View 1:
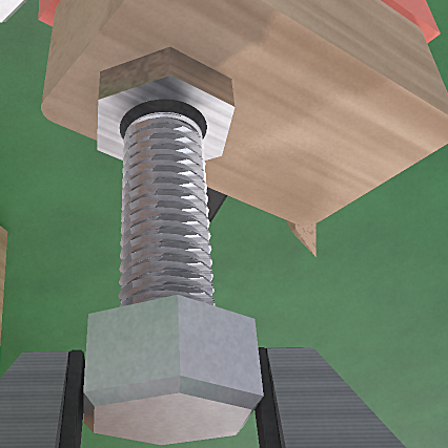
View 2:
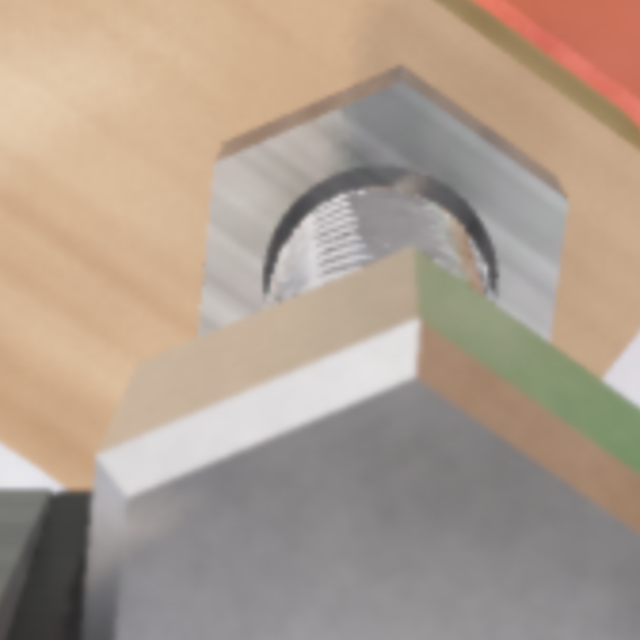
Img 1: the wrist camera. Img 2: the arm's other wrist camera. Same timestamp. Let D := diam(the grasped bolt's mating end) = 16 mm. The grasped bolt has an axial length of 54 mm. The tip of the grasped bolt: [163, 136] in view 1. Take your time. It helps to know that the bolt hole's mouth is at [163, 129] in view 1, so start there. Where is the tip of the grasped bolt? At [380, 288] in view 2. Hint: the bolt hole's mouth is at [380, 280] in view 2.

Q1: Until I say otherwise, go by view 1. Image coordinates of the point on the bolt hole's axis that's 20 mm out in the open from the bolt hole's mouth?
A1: [165, 212]
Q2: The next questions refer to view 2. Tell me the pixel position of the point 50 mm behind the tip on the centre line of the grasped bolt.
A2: [380, 617]
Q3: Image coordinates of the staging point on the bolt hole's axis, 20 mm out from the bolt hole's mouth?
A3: [380, 370]
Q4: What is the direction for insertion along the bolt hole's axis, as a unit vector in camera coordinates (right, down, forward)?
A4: [0.00, -0.19, 0.98]
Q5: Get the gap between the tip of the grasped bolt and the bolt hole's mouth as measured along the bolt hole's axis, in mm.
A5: 1.9 mm
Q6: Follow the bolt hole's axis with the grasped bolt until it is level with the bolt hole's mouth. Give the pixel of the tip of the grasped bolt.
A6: [380, 280]
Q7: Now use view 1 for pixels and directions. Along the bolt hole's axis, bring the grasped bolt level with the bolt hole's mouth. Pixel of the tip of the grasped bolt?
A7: [163, 129]
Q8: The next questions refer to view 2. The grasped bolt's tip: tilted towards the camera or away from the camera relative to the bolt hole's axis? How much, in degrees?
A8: 0°
